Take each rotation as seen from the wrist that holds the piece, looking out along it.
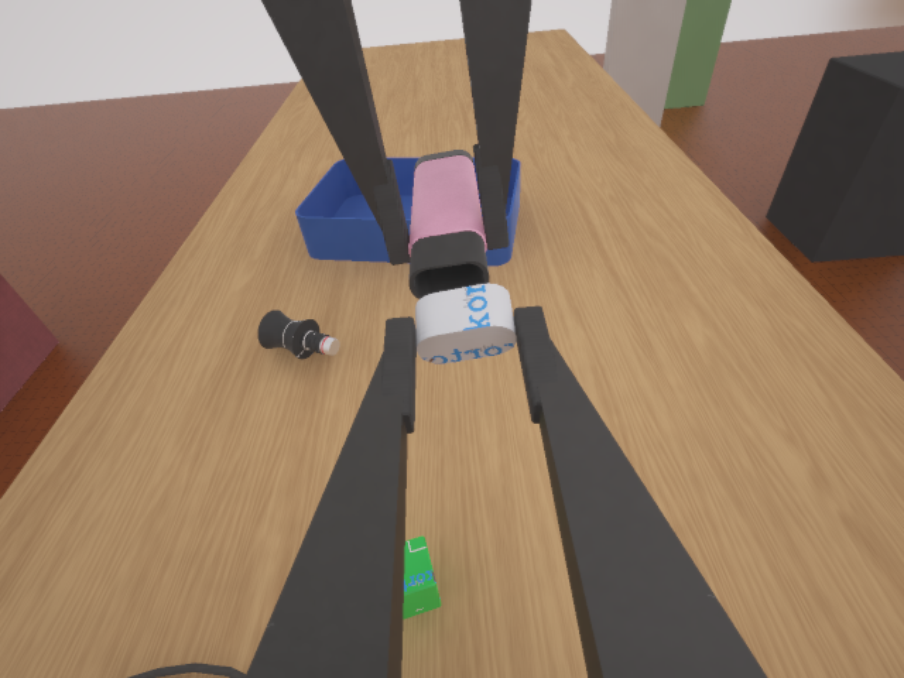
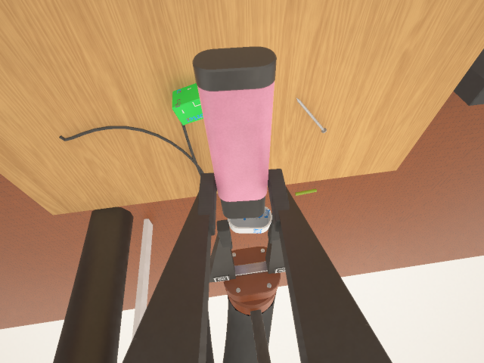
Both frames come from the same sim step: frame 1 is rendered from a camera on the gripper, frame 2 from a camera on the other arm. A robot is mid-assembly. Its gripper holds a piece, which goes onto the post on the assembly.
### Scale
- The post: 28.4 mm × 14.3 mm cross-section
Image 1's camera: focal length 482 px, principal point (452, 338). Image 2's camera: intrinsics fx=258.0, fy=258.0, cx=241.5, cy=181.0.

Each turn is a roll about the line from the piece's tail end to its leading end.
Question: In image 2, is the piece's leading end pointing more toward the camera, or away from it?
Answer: Toward
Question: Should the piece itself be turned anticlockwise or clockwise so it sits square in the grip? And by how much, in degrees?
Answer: Clockwise, 9°
